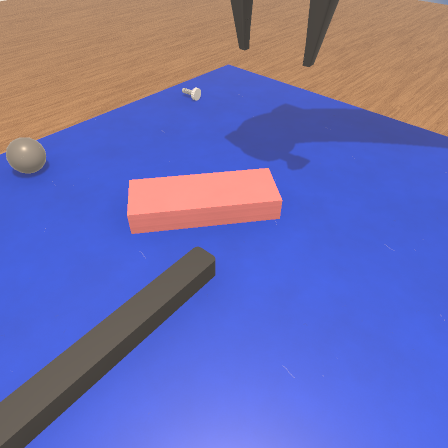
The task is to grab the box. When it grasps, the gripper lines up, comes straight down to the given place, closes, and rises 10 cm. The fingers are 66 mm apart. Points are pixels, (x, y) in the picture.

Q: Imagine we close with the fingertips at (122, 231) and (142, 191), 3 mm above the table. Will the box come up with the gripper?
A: No.
